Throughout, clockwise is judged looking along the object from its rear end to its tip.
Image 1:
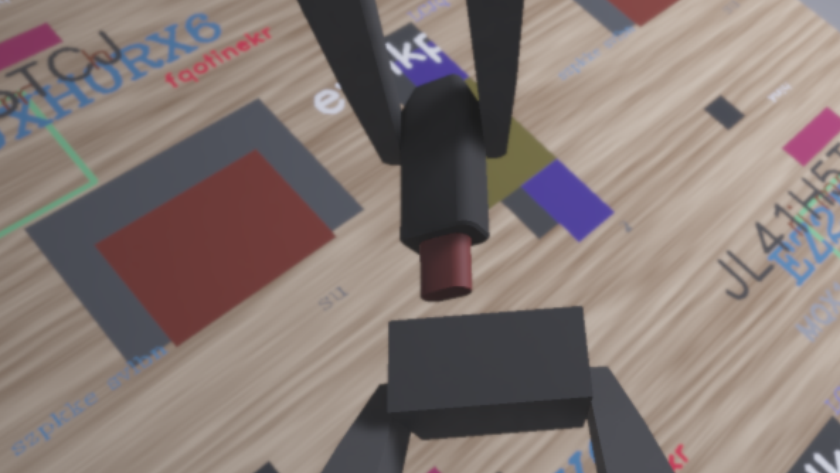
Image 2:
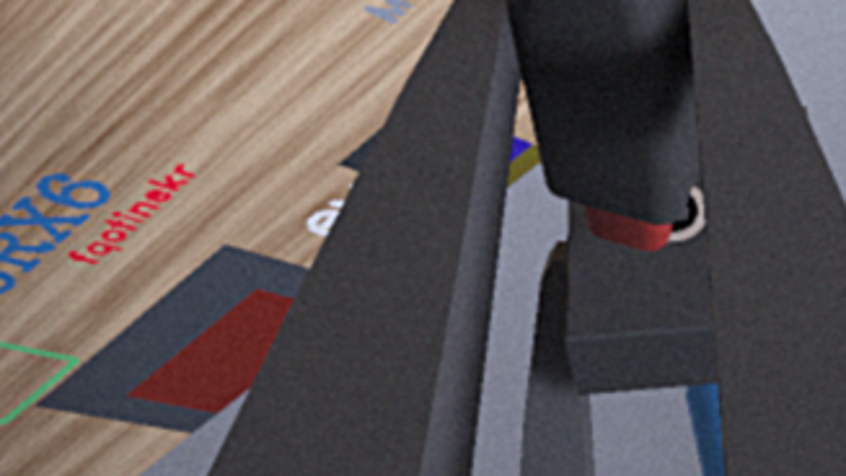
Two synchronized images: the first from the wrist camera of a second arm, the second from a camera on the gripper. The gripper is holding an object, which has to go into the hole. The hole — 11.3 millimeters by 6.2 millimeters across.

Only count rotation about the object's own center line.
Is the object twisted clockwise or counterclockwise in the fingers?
Clockwise

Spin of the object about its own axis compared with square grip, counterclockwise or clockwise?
Clockwise
